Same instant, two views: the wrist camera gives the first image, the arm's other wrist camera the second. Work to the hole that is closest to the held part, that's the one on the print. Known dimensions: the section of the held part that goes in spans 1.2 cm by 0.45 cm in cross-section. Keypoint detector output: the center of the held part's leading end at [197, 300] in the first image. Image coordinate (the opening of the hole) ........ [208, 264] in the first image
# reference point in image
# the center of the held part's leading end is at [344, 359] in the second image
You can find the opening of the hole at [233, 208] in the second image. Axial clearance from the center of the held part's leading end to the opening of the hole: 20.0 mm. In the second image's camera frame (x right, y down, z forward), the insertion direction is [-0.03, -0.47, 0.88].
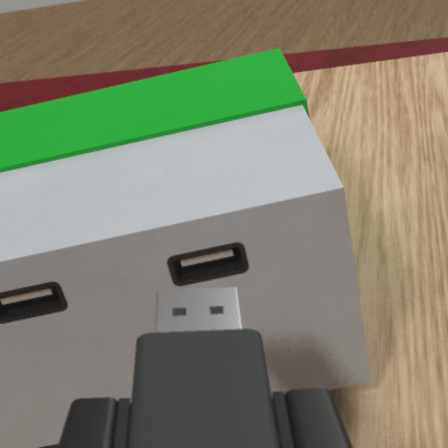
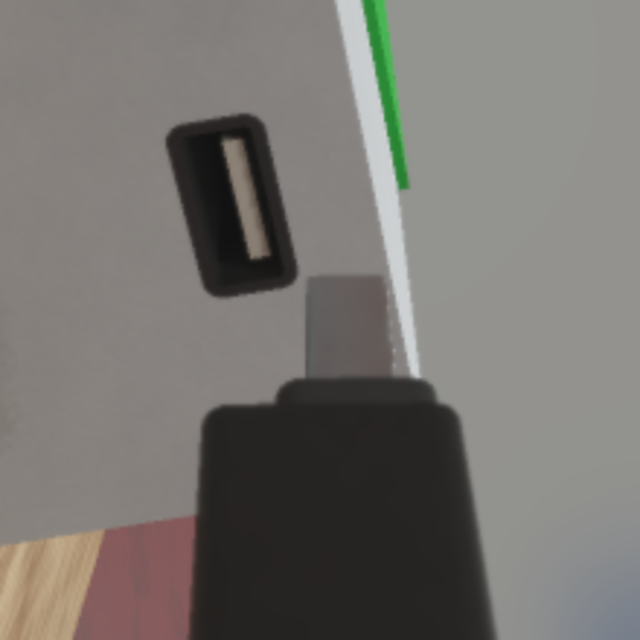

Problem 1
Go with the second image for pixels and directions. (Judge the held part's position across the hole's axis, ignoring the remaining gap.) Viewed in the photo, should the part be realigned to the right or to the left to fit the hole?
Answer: Left

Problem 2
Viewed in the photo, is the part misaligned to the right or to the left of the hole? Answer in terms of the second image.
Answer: Right

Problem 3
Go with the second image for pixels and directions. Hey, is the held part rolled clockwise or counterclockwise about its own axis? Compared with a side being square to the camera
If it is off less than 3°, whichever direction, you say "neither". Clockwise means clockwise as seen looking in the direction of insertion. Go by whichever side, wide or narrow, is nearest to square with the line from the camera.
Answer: Clockwise

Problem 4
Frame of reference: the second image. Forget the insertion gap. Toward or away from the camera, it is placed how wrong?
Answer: Too much toward the camera

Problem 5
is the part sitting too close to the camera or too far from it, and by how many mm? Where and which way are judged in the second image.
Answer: too close to the camera, 2.3 mm

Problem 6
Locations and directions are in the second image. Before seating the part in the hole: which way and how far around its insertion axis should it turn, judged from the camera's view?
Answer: counterclockwise 11.0°

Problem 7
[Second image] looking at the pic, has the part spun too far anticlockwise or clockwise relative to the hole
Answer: clockwise
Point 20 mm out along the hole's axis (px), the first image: [214, 335]
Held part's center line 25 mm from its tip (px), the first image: [202, 425]
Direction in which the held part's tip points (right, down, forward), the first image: [-0.03, -0.46, 0.89]
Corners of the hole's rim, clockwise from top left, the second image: [179, 137], [250, 125], [285, 275], [217, 287]
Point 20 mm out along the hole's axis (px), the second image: [227, 393]
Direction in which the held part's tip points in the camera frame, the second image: [-0.03, -0.46, 0.89]
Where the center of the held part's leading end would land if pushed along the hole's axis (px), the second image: [333, 177]
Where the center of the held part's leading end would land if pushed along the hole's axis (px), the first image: [193, 232]
